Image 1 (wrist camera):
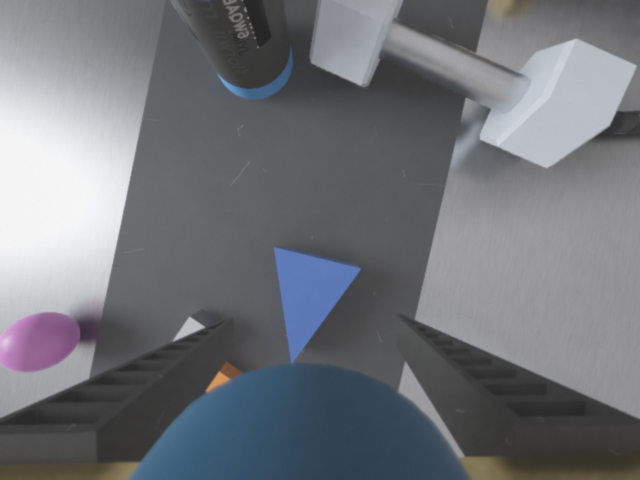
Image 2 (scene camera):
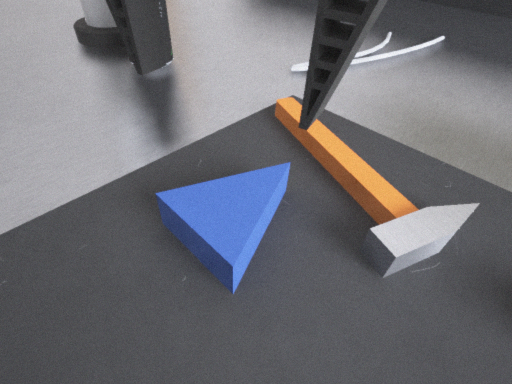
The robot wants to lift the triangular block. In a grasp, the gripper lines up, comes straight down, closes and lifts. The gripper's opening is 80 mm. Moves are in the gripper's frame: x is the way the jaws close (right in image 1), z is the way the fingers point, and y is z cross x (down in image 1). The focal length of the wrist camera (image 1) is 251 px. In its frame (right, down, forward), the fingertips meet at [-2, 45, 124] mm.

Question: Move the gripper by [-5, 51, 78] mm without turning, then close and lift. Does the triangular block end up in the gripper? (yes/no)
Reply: yes

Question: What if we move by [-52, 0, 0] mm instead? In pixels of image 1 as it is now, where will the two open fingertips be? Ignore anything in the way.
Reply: [129, 335] and [291, 332]

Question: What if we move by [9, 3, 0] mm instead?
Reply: [252, 340] and [414, 337]

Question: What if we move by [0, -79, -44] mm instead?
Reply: [179, 137] and [435, 132]

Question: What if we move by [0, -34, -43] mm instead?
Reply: [184, 281] and [435, 276]

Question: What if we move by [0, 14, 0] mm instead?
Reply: [234, 360] and [396, 358]

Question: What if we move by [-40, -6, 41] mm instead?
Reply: [193, 301] and [315, 299]

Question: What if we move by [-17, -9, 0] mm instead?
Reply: [198, 316] and [360, 313]

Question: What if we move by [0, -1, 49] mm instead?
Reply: [258, 304] and [374, 302]
